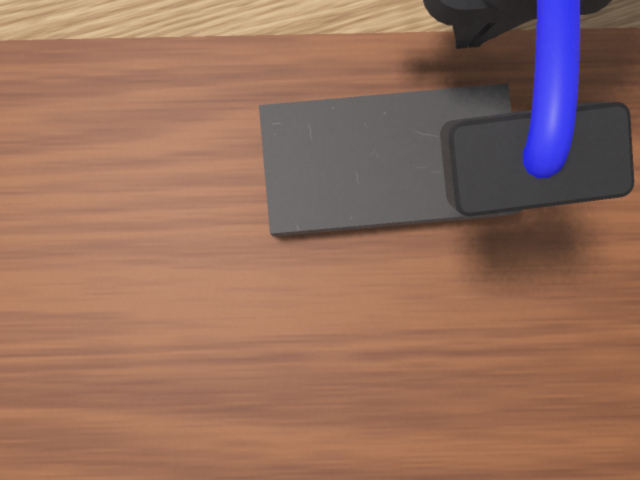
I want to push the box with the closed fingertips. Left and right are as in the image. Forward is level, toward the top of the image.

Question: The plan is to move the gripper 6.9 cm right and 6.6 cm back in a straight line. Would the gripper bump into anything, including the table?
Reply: Yes
